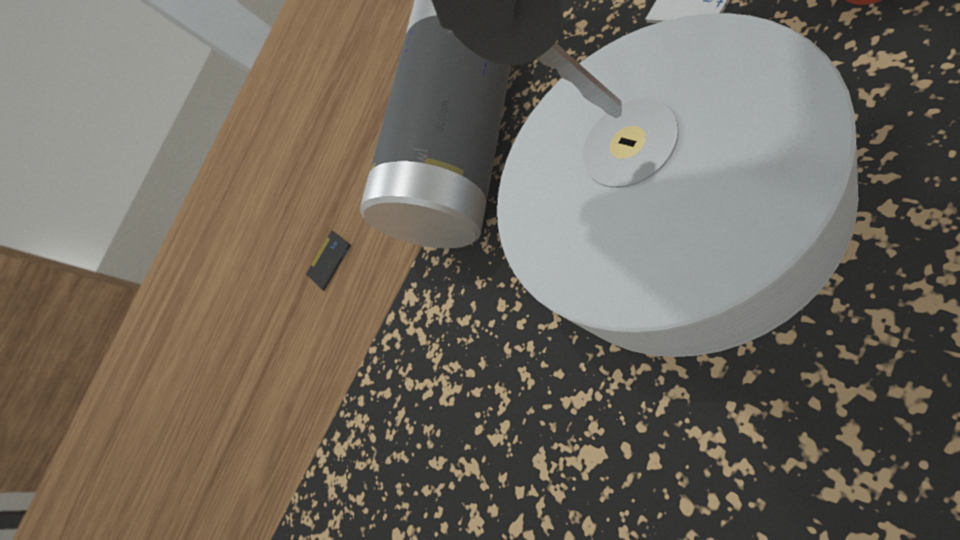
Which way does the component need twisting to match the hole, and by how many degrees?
Clockwise, 28°
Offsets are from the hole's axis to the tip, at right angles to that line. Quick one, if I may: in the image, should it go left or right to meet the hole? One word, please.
left
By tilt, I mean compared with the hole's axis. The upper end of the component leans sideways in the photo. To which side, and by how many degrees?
Left, 12°
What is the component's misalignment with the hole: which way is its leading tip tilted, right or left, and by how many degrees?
Right, 12 degrees
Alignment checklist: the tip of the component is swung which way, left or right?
right
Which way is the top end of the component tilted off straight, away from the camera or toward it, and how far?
Away from the camera, 12 degrees
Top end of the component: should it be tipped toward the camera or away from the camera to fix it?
toward
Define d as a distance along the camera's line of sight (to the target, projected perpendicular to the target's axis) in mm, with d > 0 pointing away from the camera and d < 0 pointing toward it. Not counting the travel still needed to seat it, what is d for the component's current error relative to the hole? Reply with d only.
-5
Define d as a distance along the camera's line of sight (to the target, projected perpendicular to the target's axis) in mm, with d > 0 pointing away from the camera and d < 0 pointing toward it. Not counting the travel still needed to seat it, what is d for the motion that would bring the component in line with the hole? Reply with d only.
5
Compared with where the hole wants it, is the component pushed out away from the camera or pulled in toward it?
Pulled in
